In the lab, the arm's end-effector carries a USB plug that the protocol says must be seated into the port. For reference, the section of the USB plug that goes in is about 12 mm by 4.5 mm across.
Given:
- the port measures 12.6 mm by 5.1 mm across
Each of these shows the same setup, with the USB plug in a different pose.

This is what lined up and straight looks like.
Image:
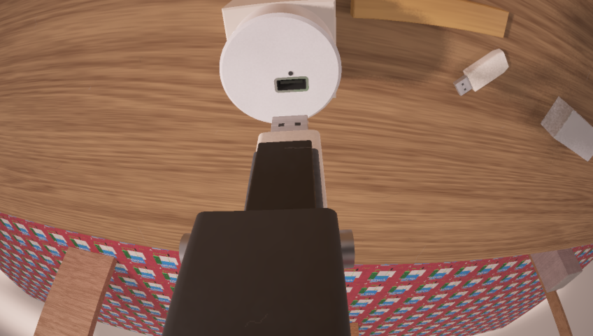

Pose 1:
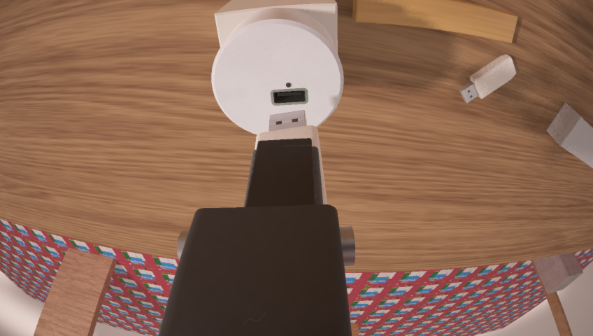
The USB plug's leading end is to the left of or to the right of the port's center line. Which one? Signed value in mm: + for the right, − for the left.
-0.2
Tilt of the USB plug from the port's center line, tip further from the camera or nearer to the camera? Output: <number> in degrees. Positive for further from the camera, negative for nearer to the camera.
-2
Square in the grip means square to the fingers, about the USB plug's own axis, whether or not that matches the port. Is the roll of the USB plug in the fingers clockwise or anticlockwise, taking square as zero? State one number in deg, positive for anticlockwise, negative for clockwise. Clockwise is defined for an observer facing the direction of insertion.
6
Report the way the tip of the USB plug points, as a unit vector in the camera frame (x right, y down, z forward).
[-0.02, -0.69, 0.72]

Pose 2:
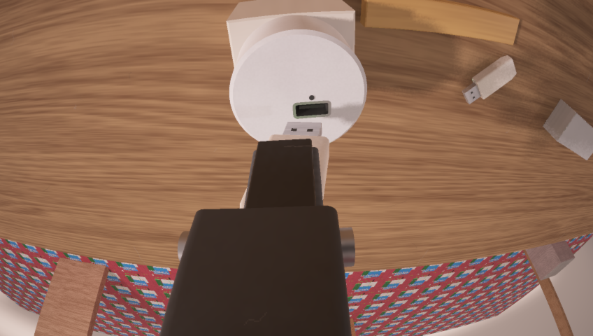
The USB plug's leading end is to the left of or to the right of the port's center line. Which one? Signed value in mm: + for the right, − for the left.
-3.8
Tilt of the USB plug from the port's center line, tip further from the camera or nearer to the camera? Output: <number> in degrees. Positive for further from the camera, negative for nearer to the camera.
7
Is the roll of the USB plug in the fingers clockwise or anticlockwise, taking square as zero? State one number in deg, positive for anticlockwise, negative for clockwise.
0
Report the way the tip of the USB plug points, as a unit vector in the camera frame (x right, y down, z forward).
[0.16, -0.61, 0.78]

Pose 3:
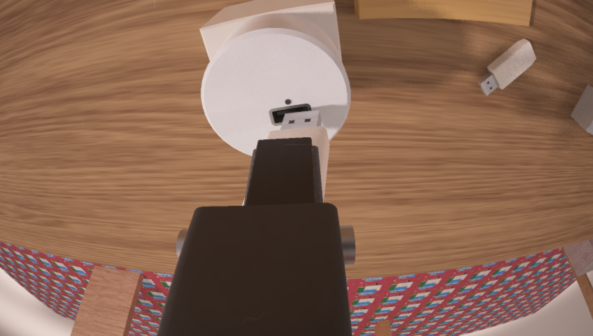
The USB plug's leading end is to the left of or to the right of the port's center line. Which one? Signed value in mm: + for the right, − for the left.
4.3
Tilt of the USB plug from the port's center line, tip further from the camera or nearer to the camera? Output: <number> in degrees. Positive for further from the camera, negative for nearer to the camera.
-3
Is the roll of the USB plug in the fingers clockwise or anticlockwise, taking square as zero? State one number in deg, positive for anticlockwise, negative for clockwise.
9
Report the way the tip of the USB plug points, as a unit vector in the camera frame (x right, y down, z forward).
[0.15, -0.70, 0.70]

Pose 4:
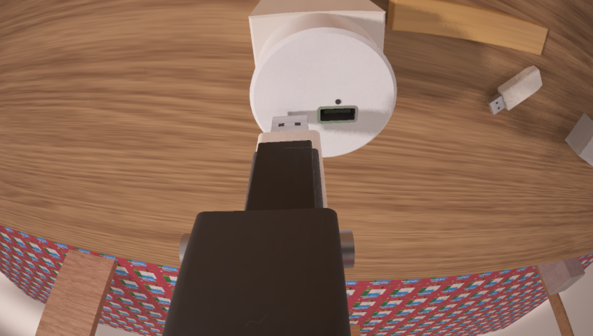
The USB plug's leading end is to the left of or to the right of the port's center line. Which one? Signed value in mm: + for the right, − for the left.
-16.8
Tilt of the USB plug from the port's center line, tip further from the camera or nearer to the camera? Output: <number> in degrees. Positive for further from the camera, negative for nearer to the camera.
0
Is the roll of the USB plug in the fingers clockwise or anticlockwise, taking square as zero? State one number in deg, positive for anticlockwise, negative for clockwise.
0
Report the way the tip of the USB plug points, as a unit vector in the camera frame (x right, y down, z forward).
[0.00, -0.67, 0.75]

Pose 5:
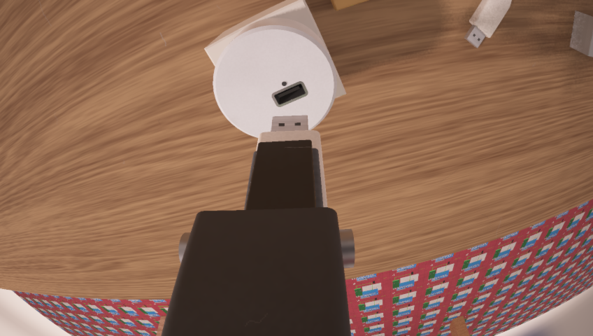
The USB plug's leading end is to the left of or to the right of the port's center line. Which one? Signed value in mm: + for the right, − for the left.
0.2
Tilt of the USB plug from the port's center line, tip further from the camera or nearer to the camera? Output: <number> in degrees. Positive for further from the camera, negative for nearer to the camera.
-5
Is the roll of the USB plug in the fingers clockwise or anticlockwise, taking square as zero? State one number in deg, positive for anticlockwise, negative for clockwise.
-1
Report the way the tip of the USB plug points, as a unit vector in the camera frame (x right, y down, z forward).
[0.00, -0.67, 0.75]
